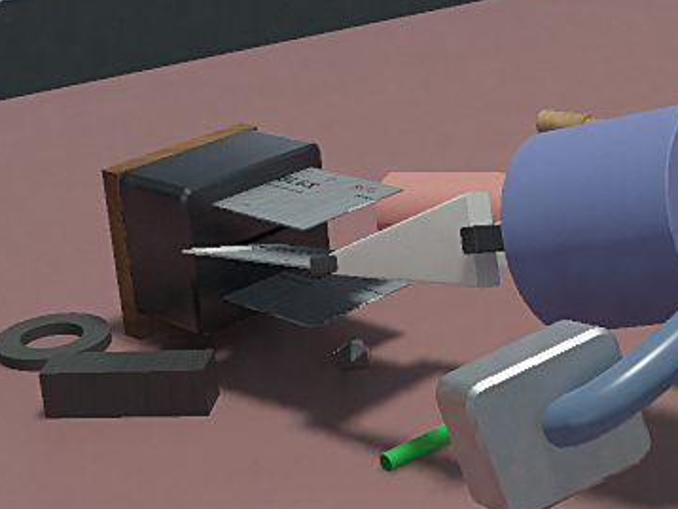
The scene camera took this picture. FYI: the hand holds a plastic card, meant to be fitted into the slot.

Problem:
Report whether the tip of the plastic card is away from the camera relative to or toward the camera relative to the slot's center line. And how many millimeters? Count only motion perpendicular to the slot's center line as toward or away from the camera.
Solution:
27 mm toward
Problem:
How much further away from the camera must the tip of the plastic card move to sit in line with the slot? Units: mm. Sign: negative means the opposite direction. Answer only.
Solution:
27
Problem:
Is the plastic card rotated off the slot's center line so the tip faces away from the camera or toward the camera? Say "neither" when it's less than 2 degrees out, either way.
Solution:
Toward
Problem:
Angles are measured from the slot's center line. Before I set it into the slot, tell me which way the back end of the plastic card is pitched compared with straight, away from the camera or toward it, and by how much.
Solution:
Away from the camera by 4°
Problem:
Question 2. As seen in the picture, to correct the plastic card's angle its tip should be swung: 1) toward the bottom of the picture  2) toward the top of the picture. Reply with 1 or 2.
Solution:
2
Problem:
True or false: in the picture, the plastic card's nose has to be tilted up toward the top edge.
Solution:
True
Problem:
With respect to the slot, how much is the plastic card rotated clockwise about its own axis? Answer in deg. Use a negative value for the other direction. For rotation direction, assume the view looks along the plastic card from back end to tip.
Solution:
16
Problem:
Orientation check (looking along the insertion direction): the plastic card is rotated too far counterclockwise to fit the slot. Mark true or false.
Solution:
False
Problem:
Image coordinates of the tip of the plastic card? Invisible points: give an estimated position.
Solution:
x=232, y=247
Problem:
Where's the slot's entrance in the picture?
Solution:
x=270, y=233
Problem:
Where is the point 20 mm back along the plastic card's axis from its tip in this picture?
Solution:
x=269, y=252
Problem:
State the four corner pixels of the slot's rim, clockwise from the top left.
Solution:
x=219, y=250, x=318, y=211, x=318, y=216, x=219, y=255
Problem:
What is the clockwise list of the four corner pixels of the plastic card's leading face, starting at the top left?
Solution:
x=184, y=249, x=276, y=243, x=276, y=245, x=184, y=252
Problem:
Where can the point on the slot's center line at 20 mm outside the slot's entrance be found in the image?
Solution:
x=303, y=242
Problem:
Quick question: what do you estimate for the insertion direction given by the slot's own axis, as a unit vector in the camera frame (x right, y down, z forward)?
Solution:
[-0.69, -0.18, 0.70]
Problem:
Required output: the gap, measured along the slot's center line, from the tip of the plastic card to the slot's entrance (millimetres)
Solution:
9
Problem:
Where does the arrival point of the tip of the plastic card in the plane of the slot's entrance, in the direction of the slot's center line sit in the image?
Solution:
x=216, y=243
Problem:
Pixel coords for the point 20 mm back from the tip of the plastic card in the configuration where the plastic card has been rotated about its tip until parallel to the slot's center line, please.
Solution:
x=265, y=257
